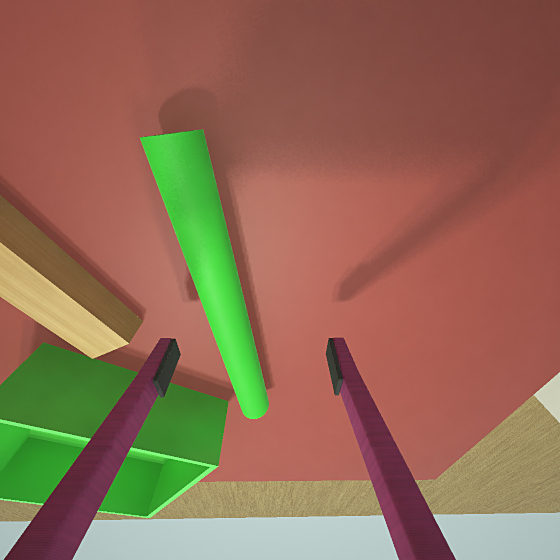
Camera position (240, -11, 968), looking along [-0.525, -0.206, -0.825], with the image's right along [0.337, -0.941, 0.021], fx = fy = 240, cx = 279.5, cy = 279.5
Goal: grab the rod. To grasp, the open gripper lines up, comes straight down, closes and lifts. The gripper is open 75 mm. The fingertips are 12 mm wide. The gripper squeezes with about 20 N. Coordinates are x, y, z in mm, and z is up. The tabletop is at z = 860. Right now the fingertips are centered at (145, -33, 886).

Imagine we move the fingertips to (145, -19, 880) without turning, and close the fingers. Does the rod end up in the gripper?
No

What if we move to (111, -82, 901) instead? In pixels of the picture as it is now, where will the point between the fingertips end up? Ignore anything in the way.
(318, 423)
